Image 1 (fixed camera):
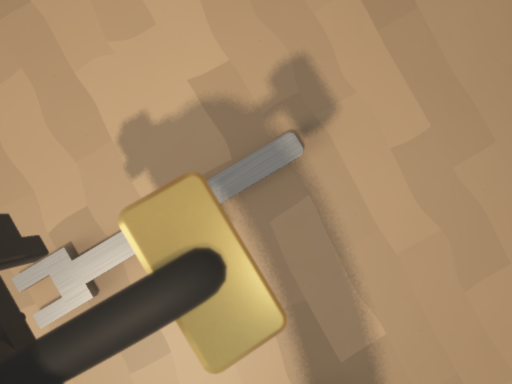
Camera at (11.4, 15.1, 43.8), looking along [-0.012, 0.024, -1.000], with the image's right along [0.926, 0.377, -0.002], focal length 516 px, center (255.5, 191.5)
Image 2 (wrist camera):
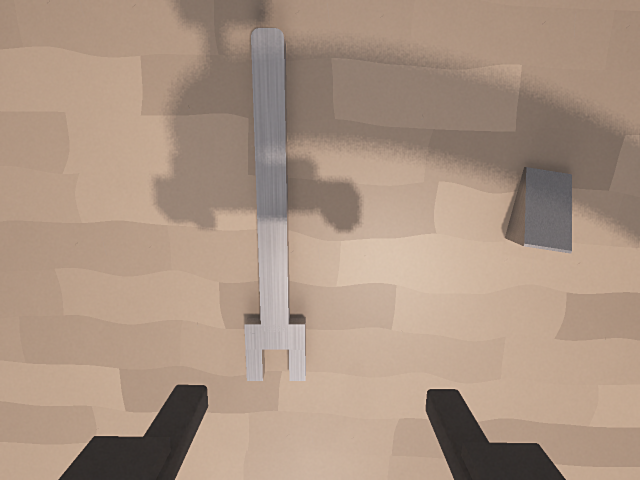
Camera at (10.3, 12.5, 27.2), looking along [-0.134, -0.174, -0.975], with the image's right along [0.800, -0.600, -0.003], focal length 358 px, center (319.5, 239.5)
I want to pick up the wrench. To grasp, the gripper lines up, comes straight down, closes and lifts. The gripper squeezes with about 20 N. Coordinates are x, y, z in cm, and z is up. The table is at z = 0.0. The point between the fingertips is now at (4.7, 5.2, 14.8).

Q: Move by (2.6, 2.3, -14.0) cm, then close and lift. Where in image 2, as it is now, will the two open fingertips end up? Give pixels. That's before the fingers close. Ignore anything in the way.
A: (271, 237) and (385, 239)

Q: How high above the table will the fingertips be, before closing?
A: 0.9 cm

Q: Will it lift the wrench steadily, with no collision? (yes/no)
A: no

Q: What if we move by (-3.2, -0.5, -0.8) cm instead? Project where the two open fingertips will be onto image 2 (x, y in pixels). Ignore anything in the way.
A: (163, 432) and (363, 435)

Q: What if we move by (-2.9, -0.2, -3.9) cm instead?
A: (190, 380) and (358, 383)

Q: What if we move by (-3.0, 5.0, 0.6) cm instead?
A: (50, 355) and (285, 359)

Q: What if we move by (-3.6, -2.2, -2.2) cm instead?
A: (194, 440) and (374, 443)
